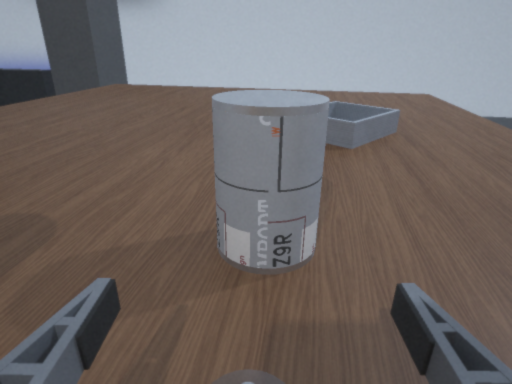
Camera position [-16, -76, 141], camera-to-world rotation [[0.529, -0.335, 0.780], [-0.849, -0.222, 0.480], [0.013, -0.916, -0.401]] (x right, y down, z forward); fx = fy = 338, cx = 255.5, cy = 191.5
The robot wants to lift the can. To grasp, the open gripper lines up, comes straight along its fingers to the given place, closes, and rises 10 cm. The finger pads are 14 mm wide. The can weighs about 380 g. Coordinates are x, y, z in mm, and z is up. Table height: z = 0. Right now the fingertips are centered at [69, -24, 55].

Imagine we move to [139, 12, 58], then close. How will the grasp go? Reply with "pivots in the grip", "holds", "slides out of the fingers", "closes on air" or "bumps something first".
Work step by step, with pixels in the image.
Open fingertips: [178, 198] and [354, 201]
Their height above the table: 58 mm
Way in: clear.
Between the pads: nothing. They close 7 mm short of it.
Answer: closes on air

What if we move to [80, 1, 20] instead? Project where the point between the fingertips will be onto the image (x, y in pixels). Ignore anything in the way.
[221, 322]

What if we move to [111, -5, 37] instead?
[266, 263]
